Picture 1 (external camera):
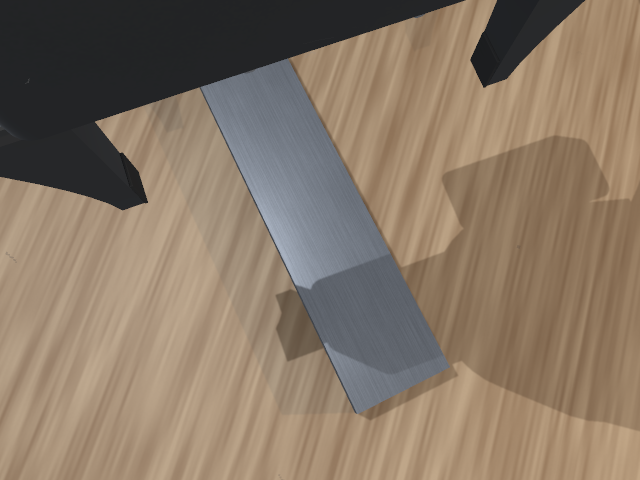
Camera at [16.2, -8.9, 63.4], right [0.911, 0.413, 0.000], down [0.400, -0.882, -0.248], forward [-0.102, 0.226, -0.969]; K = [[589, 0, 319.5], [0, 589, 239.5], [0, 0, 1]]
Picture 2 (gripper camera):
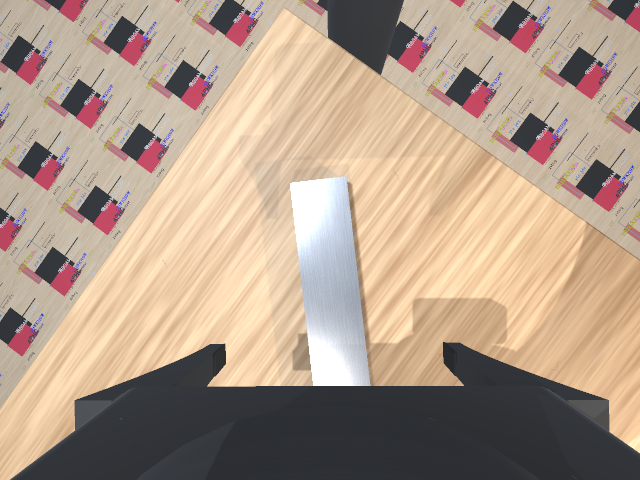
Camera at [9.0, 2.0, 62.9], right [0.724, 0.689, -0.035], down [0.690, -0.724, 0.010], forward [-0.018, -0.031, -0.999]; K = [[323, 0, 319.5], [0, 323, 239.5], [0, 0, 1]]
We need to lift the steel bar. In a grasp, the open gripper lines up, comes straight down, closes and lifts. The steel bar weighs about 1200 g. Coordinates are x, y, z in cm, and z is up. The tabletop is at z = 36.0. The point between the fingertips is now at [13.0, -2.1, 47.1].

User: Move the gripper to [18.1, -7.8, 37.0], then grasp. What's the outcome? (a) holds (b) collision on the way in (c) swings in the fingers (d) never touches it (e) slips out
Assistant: c

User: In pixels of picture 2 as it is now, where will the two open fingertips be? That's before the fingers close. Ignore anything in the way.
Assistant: [263, 402] and [395, 402]

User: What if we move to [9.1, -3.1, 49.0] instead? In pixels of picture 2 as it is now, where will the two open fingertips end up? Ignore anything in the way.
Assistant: [135, 323] and [376, 321]

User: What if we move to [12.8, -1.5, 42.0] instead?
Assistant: [255, 317] and [419, 315]

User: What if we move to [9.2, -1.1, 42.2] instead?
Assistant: [219, 275] and [383, 272]

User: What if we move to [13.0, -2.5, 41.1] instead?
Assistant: [250, 326] and [407, 324]

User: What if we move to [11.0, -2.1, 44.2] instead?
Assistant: [217, 312] and [400, 310]

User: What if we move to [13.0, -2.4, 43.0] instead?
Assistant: [243, 333] and [415, 332]

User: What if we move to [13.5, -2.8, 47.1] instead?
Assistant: [224, 371] and [441, 370]

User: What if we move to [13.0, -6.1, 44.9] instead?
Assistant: [190, 390] and [378, 390]
